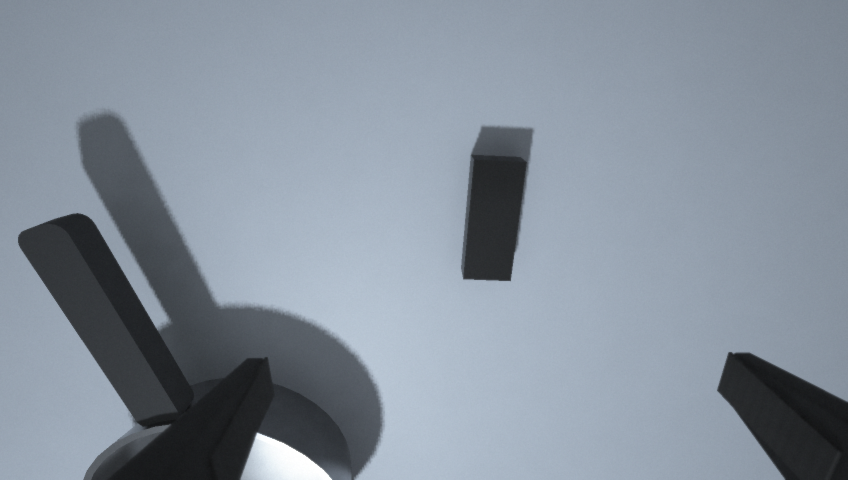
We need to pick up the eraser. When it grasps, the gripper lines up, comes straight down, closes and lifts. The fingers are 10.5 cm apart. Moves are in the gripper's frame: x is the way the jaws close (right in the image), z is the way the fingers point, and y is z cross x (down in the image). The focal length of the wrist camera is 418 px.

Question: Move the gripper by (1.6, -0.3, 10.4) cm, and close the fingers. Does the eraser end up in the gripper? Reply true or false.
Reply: true
